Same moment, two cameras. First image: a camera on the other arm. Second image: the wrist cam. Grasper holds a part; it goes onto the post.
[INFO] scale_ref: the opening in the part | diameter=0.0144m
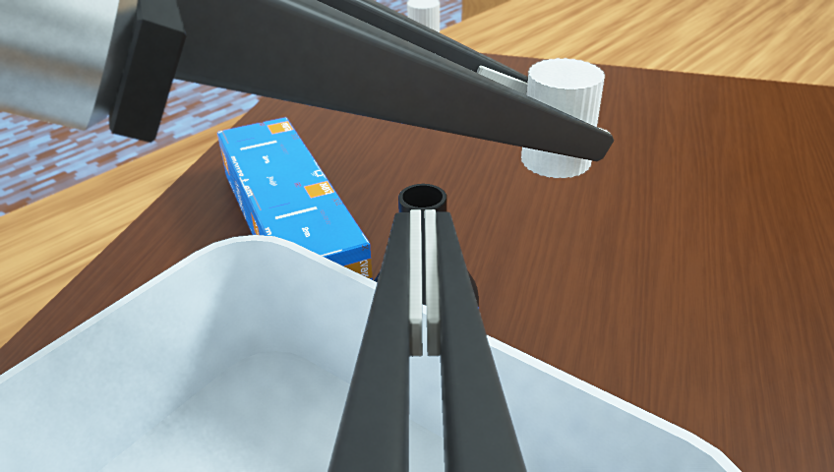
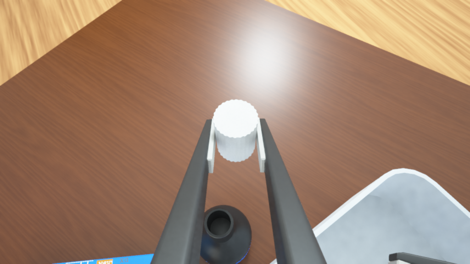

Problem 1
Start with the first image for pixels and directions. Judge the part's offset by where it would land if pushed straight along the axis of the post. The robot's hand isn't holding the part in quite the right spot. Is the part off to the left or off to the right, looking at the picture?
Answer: It's off to the right.

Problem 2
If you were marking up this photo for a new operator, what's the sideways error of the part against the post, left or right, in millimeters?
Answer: Right, 36.7 mm

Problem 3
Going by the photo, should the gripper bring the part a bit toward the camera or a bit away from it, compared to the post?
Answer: A bit toward the camera, 8.1 mm.
